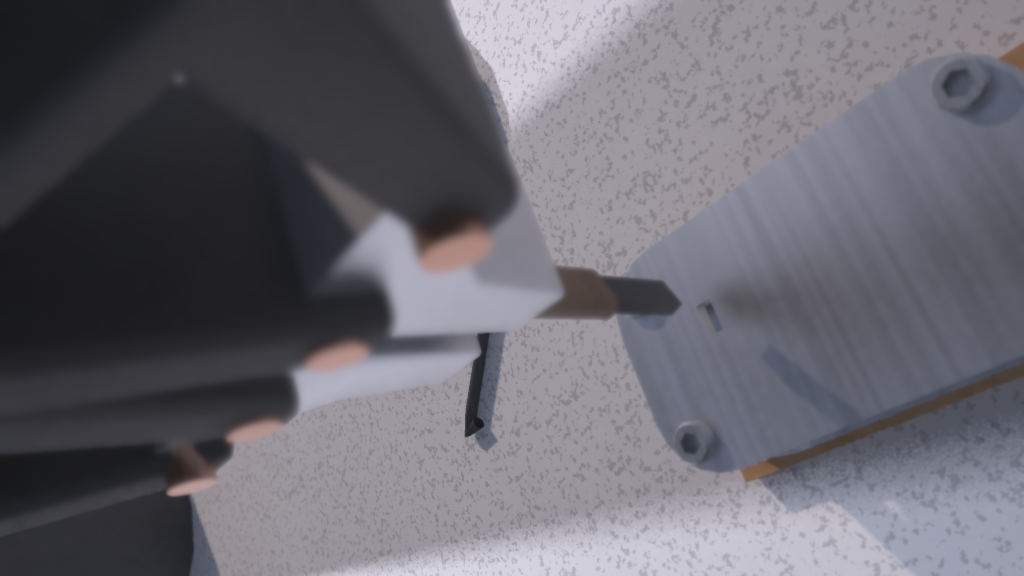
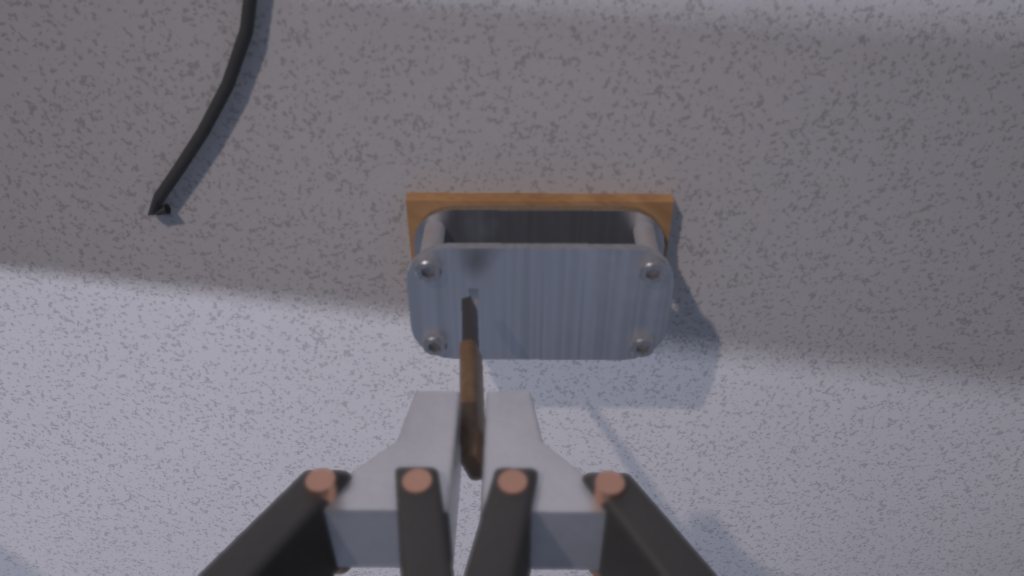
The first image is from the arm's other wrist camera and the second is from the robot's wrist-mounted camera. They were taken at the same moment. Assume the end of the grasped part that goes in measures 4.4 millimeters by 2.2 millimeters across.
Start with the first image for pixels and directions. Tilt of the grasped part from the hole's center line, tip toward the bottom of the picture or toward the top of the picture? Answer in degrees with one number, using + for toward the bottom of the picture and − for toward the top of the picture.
2
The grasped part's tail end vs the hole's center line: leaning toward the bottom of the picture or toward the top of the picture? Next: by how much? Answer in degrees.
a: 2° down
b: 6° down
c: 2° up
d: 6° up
c
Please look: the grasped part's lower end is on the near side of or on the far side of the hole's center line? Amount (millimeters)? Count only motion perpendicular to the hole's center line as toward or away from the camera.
far side, 1.8 mm
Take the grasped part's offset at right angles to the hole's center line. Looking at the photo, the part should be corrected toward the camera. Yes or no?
Yes
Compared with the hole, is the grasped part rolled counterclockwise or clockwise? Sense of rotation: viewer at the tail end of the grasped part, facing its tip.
counterclockwise
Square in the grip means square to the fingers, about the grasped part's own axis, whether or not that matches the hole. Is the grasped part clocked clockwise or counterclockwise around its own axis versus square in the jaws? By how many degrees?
counterclockwise, 18°
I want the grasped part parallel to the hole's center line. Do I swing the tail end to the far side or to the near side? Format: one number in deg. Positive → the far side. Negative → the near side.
4
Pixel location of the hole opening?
[709, 317]
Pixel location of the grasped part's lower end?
[668, 298]
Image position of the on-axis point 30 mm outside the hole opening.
[560, 323]
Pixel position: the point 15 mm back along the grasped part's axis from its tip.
[600, 294]
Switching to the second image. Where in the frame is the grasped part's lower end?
[469, 304]
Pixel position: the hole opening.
[473, 296]
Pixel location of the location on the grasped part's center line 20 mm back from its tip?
[471, 366]
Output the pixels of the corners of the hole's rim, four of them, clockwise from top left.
[468, 288], [478, 288], [479, 304], [468, 304]
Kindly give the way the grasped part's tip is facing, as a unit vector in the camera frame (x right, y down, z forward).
[-0.06, -0.62, 0.79]
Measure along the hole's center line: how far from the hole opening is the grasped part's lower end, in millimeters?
6.9 mm
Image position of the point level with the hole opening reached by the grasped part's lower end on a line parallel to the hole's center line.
[471, 285]
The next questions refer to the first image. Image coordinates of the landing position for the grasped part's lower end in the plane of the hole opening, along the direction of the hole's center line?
[697, 297]
